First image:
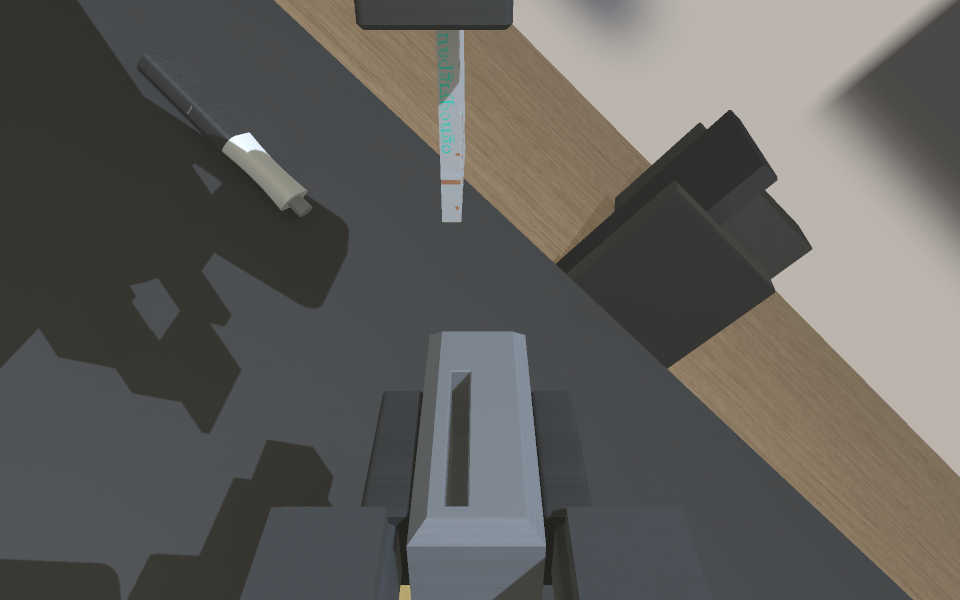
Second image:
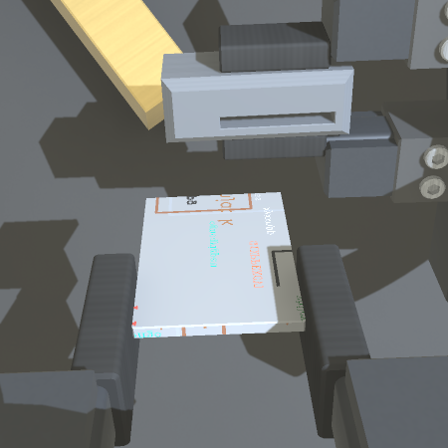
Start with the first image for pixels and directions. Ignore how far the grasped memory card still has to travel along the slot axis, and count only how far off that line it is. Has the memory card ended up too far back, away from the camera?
Yes
